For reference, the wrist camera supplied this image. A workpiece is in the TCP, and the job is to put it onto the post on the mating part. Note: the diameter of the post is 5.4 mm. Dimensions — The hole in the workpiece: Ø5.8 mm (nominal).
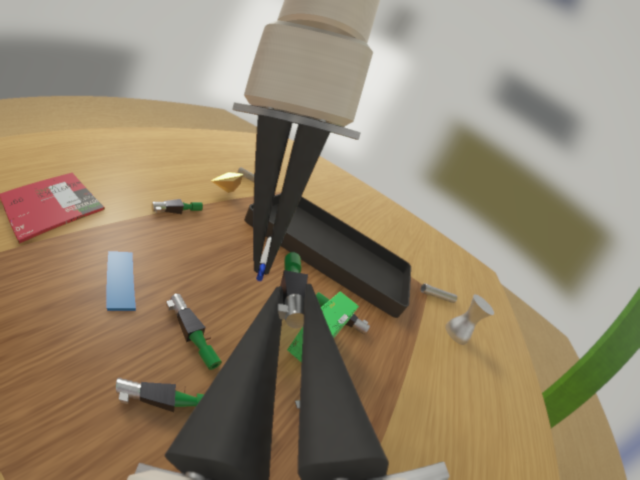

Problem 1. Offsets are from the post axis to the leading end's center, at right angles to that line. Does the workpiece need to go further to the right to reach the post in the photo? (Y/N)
N
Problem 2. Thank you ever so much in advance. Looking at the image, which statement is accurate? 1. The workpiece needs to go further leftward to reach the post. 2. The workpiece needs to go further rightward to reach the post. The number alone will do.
1
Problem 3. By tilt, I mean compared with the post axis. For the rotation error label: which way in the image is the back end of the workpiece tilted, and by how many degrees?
Right, 5°
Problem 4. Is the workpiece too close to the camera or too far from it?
Too close
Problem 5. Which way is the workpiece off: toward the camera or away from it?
Toward the camera, 23.3 mm.
